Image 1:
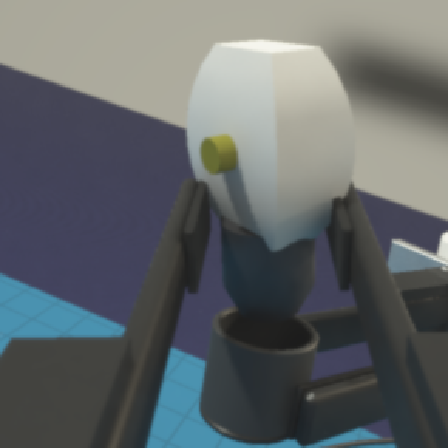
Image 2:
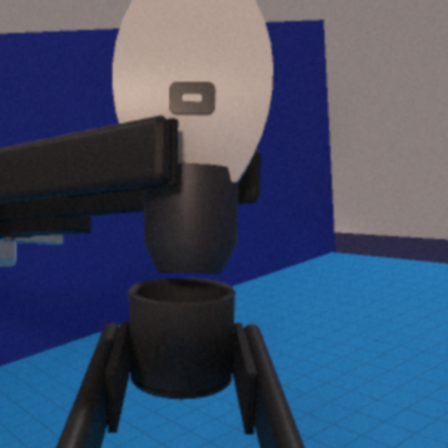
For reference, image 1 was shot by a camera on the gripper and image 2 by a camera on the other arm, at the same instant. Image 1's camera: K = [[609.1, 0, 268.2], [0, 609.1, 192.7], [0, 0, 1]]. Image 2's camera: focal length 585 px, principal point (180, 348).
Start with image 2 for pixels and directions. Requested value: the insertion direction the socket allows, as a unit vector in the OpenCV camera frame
[-0.01, 0.94, 0.34]

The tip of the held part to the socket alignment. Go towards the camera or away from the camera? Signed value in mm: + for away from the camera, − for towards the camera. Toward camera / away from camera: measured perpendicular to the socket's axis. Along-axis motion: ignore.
+1.5

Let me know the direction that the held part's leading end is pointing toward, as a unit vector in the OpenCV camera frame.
[-0.01, 0.99, 0.12]

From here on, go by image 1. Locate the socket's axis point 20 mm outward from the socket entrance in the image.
(279, 249)

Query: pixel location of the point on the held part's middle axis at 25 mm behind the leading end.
(267, 212)

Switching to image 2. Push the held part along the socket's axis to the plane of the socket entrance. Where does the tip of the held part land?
(189, 290)

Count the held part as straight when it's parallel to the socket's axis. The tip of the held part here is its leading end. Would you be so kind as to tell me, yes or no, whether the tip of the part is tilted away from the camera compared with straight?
No

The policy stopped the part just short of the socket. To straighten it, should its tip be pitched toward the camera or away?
Its tip should be pitched away from the camera.

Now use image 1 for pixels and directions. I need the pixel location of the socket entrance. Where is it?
(266, 326)

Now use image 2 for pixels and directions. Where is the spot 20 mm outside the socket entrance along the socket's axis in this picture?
(182, 206)

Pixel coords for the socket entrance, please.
(182, 289)

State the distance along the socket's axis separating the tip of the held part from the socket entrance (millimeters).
4.4

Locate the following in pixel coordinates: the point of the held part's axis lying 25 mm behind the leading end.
(191, 166)

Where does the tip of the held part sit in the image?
(189, 273)

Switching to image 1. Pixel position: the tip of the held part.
(269, 306)

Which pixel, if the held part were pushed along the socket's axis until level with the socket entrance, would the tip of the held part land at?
(266, 322)

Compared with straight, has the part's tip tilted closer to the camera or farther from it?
Farther from the camera.

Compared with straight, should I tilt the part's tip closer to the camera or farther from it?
Closer to the camera.
